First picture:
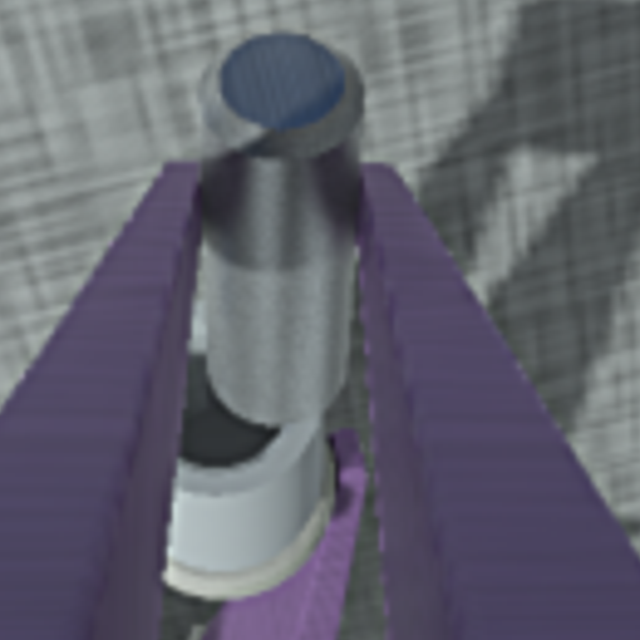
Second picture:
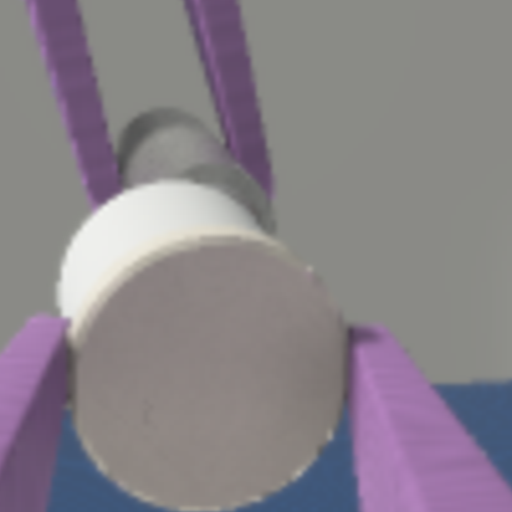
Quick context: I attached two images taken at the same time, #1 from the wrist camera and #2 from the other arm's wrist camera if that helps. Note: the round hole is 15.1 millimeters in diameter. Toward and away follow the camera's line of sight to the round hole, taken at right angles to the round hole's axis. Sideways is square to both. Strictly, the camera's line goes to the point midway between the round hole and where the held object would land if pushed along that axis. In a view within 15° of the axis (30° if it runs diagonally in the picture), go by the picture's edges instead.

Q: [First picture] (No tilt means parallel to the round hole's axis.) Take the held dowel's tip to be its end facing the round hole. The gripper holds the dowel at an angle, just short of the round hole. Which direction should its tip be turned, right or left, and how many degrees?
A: Right, 2 degrees
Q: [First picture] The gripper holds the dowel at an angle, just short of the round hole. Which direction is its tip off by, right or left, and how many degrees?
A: Left, 2 degrees
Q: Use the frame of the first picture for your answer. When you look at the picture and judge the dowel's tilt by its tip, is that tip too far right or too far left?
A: The tip is too far left.
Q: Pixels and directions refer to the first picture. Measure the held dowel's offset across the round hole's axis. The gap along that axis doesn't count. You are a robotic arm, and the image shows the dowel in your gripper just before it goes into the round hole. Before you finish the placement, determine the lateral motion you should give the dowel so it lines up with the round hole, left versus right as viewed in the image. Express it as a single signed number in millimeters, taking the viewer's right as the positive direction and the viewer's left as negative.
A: -6.1 mm
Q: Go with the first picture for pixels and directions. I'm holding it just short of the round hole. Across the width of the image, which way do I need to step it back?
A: To the left.
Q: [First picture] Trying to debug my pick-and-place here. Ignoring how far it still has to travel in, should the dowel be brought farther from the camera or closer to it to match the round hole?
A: Farther
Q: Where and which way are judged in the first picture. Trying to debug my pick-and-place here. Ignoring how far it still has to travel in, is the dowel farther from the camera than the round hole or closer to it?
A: Closer
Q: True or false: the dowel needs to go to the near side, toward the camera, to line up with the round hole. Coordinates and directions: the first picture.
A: False
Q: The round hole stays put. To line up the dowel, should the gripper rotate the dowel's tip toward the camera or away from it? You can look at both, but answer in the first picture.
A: Rotate the tip 4° away from the camera.
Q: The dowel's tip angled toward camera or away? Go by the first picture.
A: toward
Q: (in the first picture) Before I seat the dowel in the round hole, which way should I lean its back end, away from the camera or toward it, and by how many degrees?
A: Toward the camera, by 4 degrees.
